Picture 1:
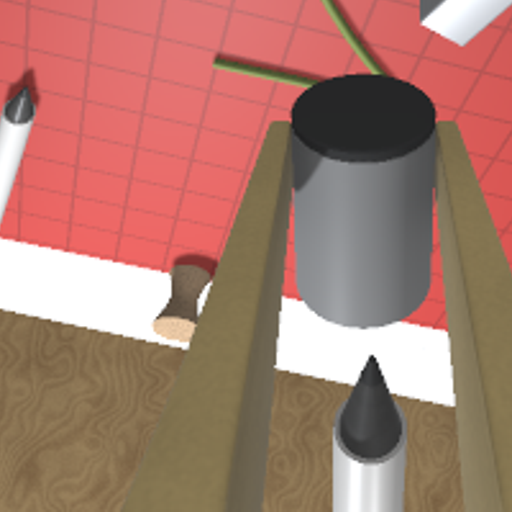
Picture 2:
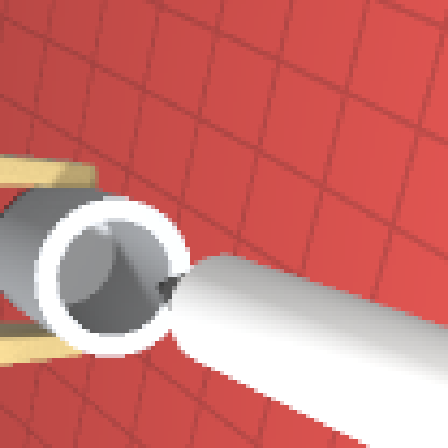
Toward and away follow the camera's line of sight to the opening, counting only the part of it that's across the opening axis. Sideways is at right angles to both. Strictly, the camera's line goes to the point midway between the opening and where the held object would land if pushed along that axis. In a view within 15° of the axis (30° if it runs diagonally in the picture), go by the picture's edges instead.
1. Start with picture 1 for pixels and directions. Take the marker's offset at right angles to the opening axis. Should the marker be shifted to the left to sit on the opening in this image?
Yes
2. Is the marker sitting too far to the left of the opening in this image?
No
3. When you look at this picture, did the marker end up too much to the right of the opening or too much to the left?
right
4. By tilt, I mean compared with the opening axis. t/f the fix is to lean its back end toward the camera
true
